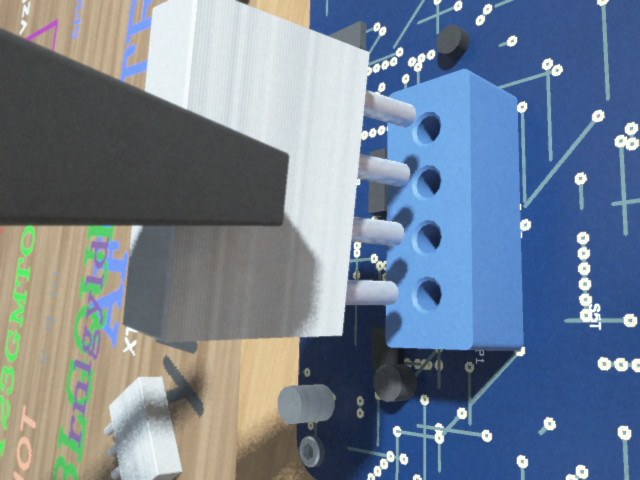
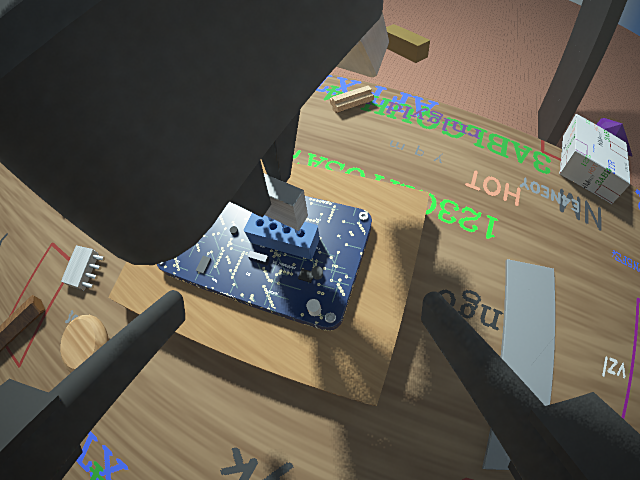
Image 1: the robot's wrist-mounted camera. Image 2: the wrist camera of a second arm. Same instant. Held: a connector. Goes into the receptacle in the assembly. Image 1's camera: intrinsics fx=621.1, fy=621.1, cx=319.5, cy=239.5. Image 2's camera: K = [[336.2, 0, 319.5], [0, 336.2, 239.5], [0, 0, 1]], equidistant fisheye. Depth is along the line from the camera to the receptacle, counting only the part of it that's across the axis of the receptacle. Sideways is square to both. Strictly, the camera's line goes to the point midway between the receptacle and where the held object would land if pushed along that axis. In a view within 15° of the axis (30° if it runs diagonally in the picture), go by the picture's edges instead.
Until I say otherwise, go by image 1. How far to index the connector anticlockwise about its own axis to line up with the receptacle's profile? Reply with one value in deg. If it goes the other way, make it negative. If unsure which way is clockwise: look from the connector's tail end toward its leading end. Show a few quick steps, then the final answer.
Across its leading end, its midline runs from (388, 303) to (407, 105)
Matched to the receptacle, that would run from (401, 304) to (395, 108)
So it's rolled about 9° clockwise
Answer: 9
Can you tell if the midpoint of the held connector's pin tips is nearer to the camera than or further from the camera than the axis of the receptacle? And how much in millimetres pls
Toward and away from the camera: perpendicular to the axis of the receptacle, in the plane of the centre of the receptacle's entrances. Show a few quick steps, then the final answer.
Image 1: leading end at (398, 204), receptacle at (426, 210)
Image 2: leading end at (278, 222), receptacle at (279, 228)
Let g be the gap along the axis, d the offset away from image 1's camera, and s the offset downward in image 1
s ≈ 0.2 mm
In image 1 it looks 3.8 mm out along the axis: 0.62 g + 0.79 d = 3.8
In image 2 it looks 3.3 mm out along the axis: 0.54 g - 0.43 d - 0.72 s = 3.3
Solving: g = 6.3 mm, d = -0.1 mm
Answer: 0.1 mm nearer
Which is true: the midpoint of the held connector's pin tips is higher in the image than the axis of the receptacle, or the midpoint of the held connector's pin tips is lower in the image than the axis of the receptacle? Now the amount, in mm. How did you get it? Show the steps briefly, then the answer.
Leading end at (398, 204), receptacle at (426, 210)
Gap along the axis ≈ 6.3 mm
Pushed straight in, it lands at (426, 212)
Its miss has a component of 1.7 px toward the bottom of the picture
Scale that way ≈ 7.09 px/mm
Offset = 1.7 / 7.09 = 0.2 mm
Answer: 0.2 mm lower
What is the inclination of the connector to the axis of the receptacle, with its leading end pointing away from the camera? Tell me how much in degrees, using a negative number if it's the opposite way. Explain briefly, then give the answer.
If it were straight, the connector would be seen about 41° from end-on
It's seen about 42° from end-on
Its tail end leans 42 - 41 = 1° further from the camera, so its leading end points nearer to the camera
Answer: -1
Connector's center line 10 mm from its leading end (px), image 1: (344, 195)
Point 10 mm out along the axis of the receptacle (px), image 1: (380, 198)
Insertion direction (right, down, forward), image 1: [0.72, 0.13, 0.68]
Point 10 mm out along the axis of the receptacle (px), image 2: (276, 218)
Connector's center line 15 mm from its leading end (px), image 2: (273, 207)
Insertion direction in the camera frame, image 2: [0.08, 0.47, 0.88]
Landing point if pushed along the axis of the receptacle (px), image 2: (280, 228)
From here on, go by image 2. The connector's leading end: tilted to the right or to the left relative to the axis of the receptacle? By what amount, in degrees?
1 deg left
